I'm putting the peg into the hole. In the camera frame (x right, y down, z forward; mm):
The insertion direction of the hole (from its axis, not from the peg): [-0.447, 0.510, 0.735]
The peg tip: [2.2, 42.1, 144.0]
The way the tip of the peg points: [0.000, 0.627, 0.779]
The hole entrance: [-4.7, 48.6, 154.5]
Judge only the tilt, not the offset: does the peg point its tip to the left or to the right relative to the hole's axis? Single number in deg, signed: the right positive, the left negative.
26

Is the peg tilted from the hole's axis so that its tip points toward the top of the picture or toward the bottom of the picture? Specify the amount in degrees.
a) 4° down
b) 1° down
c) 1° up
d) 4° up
a

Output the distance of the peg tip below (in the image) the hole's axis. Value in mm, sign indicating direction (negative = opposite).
0.6

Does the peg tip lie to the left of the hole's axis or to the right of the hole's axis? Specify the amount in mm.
0.7 mm right
